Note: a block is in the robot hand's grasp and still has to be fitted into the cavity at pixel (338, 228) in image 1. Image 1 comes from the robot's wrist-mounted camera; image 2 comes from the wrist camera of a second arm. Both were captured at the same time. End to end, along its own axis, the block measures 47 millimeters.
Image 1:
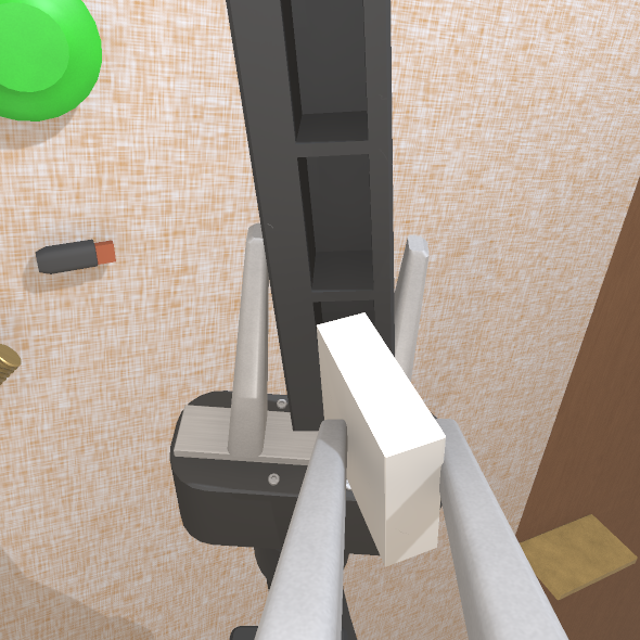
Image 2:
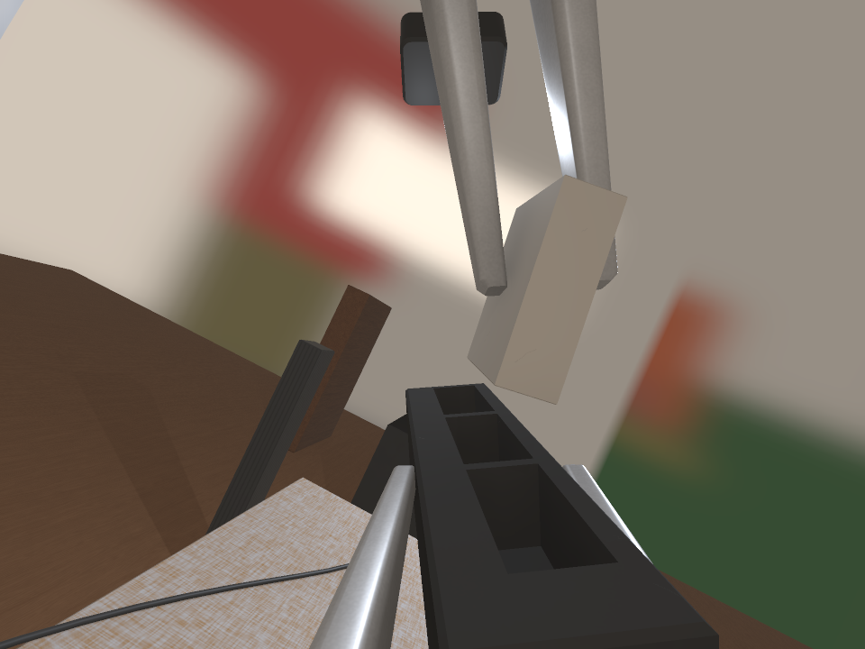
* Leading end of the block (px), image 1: [343, 373]
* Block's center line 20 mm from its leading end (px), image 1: [369, 422]
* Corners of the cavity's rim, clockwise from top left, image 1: [297, 157], [368, 153], [373, 290], [311, 292]
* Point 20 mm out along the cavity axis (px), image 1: [336, 265]
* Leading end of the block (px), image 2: [504, 377]
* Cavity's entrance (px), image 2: [483, 435]
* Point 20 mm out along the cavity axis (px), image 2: [480, 376]
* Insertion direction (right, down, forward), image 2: [0.05, 0.99, 0.09]
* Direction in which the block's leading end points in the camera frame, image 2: [-0.31, 0.95, 0.05]
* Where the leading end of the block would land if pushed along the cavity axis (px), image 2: [508, 476]
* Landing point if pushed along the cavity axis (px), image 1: [344, 316]
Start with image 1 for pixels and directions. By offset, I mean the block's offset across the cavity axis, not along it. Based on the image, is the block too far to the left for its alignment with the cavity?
No
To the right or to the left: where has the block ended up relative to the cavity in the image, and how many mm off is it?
To the right, 3.1 mm
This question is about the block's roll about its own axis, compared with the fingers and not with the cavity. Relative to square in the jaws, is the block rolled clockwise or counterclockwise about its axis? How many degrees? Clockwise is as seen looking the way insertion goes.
0°
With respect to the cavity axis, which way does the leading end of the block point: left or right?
Left
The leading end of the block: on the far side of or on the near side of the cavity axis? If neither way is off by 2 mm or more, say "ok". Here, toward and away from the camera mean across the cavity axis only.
Far side
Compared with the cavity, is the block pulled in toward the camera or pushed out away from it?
Pushed out
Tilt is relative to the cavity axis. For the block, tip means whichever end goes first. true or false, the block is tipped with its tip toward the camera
false
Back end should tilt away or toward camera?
away
